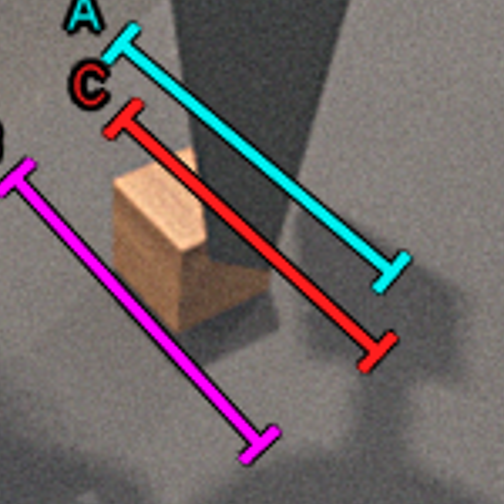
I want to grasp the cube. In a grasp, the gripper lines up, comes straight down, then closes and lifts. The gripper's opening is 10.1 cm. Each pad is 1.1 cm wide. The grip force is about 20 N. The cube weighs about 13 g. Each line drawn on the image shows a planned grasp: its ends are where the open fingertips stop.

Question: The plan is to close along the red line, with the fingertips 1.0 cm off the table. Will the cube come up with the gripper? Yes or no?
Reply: Yes
